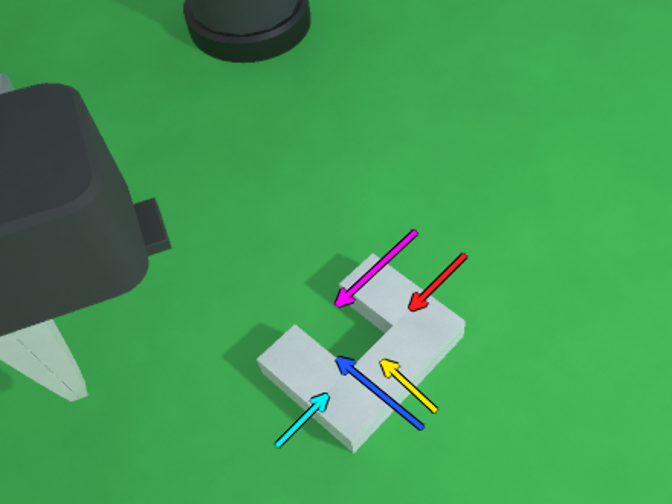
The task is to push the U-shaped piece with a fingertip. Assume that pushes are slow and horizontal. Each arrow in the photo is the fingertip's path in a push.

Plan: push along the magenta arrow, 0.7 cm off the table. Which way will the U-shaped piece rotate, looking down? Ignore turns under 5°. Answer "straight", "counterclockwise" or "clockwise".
counterclockwise
